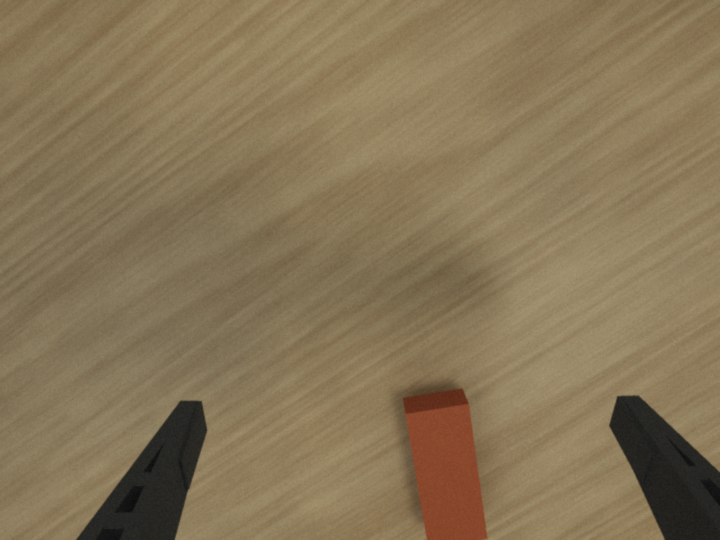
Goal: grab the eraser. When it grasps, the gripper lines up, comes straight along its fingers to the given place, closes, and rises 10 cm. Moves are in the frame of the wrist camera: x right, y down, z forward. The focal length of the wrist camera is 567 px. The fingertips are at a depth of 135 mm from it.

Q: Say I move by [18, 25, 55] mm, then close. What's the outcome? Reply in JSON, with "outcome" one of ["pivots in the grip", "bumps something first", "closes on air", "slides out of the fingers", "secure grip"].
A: {"outcome": "secure grip"}

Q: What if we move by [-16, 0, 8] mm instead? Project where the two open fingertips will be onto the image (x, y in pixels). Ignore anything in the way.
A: [149, 406] and [535, 402]

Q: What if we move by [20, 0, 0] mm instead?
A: [287, 415] and [694, 410]

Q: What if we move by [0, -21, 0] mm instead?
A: [204, 325] and [612, 320]
